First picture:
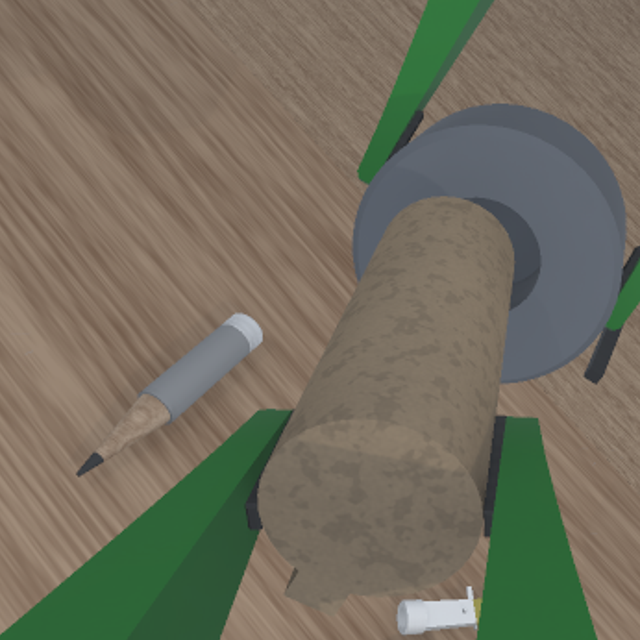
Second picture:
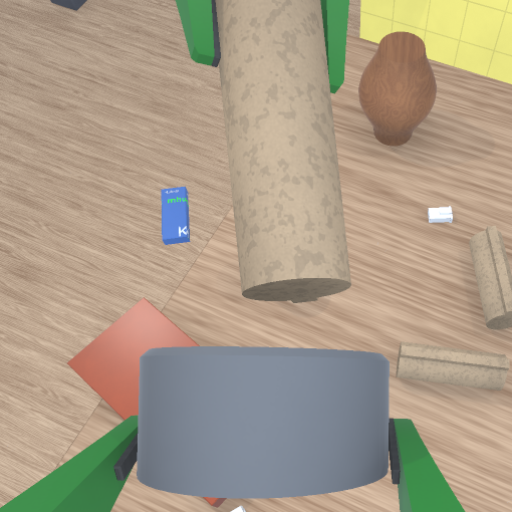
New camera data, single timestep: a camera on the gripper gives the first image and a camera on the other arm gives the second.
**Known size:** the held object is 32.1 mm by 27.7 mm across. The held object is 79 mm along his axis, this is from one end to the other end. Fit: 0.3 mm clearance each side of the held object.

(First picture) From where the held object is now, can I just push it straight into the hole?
Not yet. Swing the held object's rear end 5.8° left and 3.7° up in the image, pivoting on its tip. Shift the held object 3.2 mm right and 5.0 mm down in the image. Then slide it straight in.

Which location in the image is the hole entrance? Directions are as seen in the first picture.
[478, 258]

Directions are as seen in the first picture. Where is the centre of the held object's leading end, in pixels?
[447, 260]

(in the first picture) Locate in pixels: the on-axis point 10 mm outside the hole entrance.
[469, 273]

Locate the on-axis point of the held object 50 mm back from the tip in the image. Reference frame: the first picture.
[408, 389]

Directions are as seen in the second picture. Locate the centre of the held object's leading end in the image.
[297, 290]

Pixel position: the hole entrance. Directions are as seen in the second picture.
[276, 353]

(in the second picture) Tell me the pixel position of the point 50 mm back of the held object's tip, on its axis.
[277, 99]

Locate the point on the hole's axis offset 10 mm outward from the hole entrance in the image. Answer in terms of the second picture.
[277, 314]

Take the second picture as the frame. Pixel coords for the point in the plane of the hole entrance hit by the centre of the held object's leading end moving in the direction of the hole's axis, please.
[296, 353]

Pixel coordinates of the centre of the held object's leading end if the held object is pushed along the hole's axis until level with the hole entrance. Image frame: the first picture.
[463, 236]
